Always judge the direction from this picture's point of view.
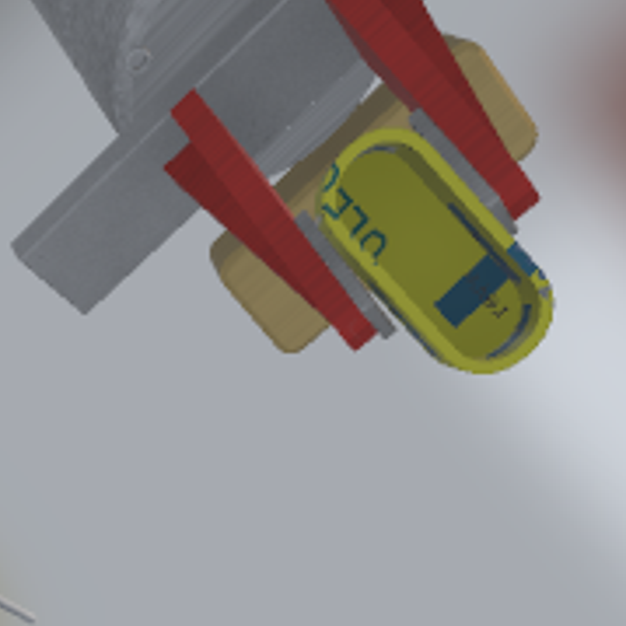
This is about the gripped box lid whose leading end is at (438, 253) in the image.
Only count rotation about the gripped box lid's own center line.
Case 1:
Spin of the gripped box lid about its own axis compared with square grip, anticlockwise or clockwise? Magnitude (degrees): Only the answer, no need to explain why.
4° anticlockwise

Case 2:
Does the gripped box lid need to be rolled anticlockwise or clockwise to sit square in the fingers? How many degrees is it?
4° clockwise
